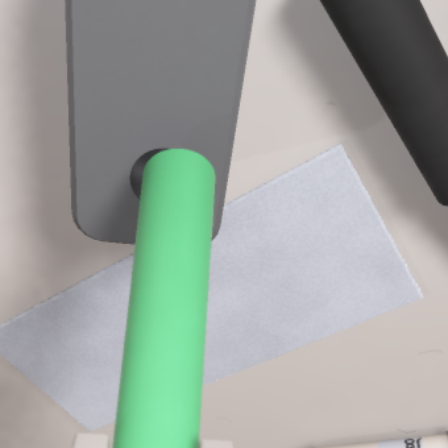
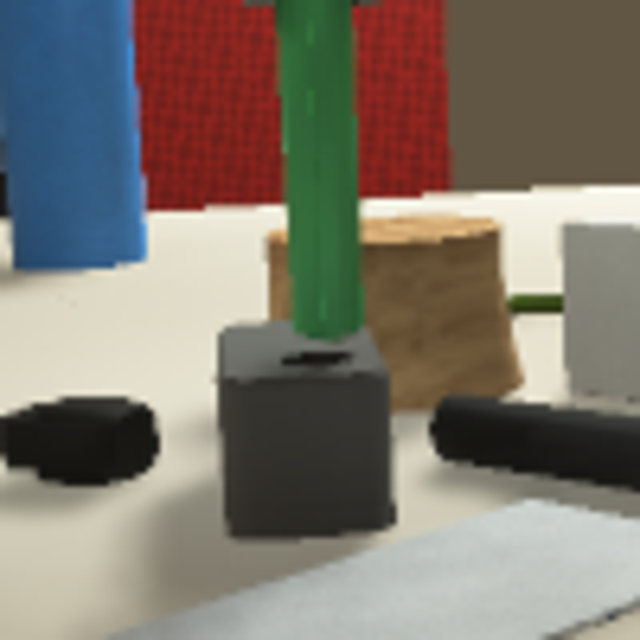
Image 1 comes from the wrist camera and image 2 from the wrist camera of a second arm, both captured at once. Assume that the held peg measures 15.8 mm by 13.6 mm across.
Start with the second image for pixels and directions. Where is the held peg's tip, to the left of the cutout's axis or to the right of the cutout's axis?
right
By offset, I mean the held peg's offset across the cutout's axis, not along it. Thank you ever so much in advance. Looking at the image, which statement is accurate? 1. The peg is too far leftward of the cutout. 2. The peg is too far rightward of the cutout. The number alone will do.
2
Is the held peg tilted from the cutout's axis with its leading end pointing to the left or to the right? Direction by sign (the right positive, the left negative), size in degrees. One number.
-1
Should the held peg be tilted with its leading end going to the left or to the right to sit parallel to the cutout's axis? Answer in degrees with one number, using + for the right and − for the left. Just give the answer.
1
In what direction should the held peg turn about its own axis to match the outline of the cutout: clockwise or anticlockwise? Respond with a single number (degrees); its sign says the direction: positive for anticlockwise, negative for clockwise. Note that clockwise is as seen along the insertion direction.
-2
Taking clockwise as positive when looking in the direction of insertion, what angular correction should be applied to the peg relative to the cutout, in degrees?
2°
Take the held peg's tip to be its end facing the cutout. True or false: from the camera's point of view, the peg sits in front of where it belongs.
False
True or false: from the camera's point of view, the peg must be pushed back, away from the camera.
False
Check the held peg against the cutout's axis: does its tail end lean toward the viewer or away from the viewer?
toward
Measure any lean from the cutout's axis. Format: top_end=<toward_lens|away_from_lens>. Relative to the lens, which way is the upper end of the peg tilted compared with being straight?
top_end=toward_lens
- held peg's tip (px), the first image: (179, 175)
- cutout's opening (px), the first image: (165, 180)
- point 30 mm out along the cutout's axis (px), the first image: (154, 285)
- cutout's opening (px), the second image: (317, 358)
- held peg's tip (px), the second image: (328, 328)
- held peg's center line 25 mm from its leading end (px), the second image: (322, 199)
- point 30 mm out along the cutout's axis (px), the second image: (308, 196)
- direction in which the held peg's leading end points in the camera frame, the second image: [0.03, 0.93, 0.36]
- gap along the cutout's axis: 5 mm
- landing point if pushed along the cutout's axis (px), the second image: (330, 353)
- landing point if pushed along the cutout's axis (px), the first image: (180, 160)
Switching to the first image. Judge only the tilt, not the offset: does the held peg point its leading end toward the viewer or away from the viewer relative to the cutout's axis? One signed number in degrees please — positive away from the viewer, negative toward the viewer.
-10
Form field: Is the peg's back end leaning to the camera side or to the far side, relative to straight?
The back end leans 10° to the far side.
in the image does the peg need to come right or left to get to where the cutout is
left
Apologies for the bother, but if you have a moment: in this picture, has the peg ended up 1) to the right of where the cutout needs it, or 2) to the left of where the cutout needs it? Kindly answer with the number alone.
1
